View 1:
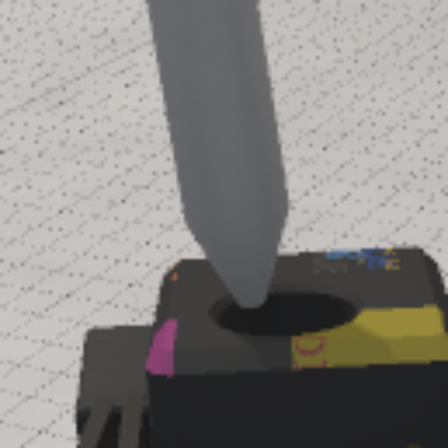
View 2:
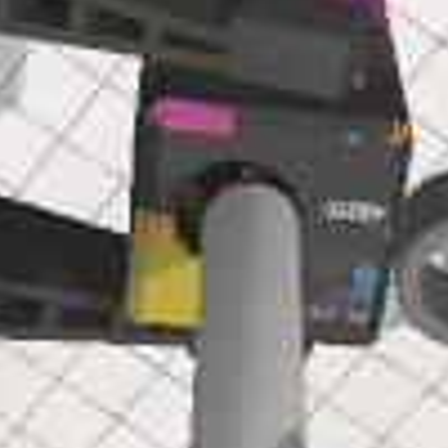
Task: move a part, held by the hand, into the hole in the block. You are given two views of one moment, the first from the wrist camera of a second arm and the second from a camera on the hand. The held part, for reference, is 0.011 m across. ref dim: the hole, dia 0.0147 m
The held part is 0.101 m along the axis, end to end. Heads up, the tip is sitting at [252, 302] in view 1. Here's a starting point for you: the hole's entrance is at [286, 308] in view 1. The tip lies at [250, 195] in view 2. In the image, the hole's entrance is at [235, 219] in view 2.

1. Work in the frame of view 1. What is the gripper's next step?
Tilt the part's back end 5.4° right and 2.3° away from the camera, pivoting on its tip. Shift the part 3.6 mm right and 1.5 mm toward the camera. Then guide it straight in.
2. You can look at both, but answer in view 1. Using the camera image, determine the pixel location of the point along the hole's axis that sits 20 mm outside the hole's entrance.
[275, 120]
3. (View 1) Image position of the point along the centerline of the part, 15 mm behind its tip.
[229, 166]
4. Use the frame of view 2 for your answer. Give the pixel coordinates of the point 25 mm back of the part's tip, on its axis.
[249, 280]
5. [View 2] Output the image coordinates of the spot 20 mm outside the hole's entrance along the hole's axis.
[238, 303]
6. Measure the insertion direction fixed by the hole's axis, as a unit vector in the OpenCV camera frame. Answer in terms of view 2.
[0.02, -0.46, 0.89]
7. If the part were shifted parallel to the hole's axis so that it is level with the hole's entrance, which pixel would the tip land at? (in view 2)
[250, 194]
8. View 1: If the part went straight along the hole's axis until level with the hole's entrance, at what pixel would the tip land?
[252, 305]
